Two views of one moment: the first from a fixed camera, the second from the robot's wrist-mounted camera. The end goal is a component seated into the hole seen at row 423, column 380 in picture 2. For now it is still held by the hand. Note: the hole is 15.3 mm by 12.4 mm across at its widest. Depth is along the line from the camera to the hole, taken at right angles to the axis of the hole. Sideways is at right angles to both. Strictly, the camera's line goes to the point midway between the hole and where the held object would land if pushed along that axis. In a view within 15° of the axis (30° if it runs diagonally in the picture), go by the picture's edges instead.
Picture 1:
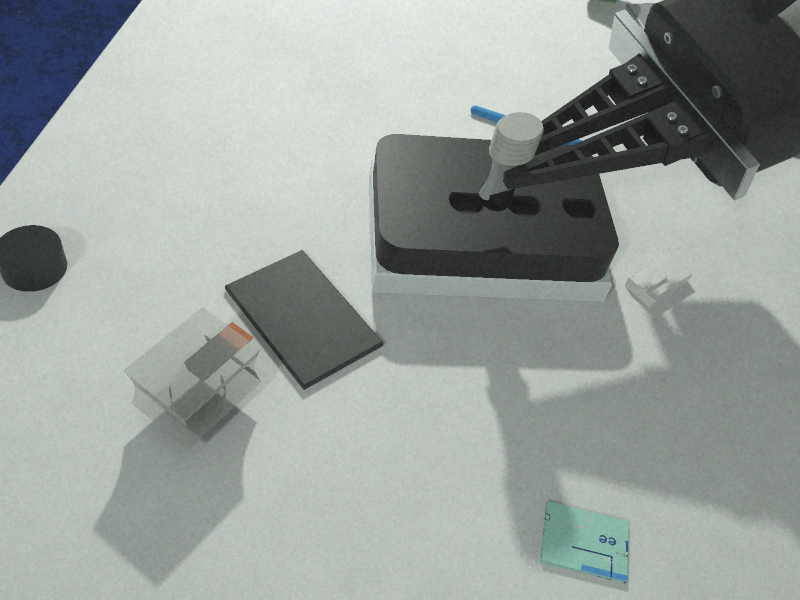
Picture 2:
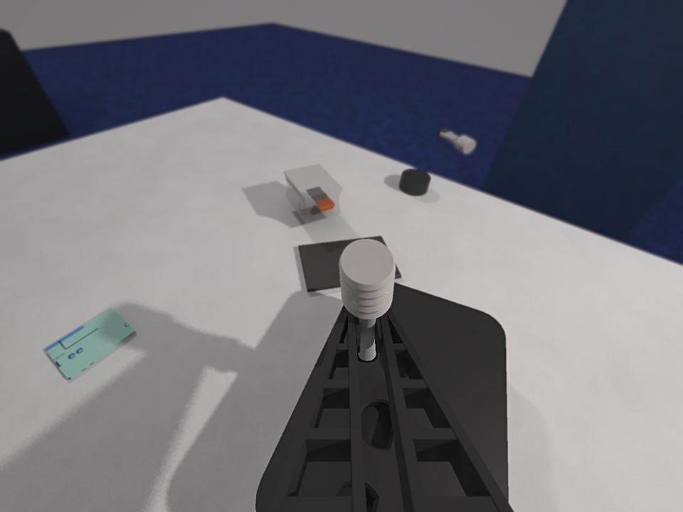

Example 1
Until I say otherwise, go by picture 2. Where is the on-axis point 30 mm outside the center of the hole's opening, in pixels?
(396, 391)
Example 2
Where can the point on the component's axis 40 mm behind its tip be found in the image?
(366, 272)
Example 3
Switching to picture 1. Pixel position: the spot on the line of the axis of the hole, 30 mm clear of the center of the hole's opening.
(540, 154)
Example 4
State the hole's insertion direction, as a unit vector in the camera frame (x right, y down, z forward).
[-0.12, 0.63, 0.77]
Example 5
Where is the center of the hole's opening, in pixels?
(523, 204)
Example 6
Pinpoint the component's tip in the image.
(495, 199)
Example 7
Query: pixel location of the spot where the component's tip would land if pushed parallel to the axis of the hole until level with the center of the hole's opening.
(488, 223)
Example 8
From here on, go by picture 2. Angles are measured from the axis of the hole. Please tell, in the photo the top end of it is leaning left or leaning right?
left
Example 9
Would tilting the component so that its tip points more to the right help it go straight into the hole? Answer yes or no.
no
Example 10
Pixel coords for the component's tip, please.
(365, 346)
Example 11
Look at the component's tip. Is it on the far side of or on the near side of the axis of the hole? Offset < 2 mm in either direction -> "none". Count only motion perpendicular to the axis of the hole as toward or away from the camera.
Far side
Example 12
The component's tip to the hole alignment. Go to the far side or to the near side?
Near side
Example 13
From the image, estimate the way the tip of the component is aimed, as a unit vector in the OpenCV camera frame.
[0.05, 0.74, 0.67]
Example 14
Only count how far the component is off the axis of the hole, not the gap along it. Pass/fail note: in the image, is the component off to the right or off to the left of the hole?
Off to the left
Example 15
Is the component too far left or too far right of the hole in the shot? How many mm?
Left, 14.0 mm
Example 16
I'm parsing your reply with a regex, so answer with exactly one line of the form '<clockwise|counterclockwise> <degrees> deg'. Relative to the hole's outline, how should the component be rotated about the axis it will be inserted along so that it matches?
clockwise 22 deg
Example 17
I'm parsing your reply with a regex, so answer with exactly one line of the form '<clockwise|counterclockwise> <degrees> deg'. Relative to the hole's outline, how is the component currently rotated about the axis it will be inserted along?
counterclockwise 22 deg
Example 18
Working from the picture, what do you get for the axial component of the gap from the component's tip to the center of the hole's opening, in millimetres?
14.7 mm
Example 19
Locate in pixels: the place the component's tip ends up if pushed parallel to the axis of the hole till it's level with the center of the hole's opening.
(361, 364)
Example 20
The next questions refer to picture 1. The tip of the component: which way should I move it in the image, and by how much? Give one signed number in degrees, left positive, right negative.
-2°
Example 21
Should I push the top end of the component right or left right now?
Left
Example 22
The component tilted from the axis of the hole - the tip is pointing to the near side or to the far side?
Far side
